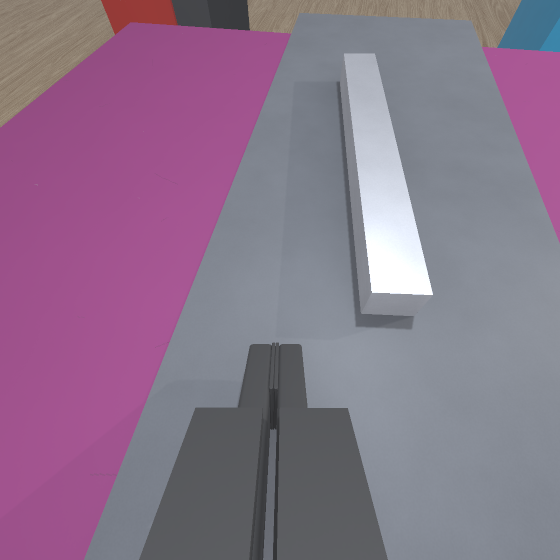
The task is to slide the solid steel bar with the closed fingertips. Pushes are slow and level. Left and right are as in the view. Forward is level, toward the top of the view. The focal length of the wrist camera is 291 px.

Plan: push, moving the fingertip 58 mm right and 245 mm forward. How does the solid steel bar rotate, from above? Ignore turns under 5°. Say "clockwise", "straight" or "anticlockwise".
straight
